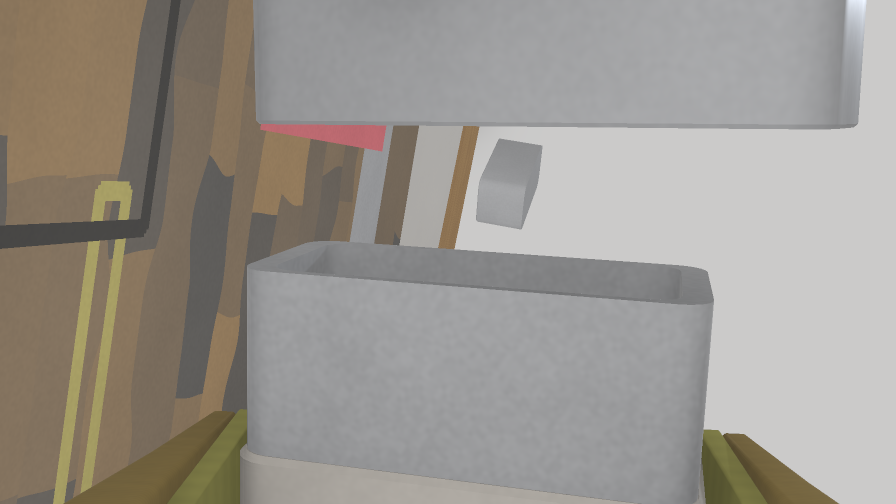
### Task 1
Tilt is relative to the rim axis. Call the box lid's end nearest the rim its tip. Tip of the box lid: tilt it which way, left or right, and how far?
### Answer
2° to the left
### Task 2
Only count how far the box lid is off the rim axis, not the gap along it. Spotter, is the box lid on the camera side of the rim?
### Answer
Yes
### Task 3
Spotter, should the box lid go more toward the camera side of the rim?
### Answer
No
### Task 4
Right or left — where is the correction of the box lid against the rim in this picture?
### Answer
Left
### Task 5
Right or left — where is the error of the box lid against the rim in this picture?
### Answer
Right
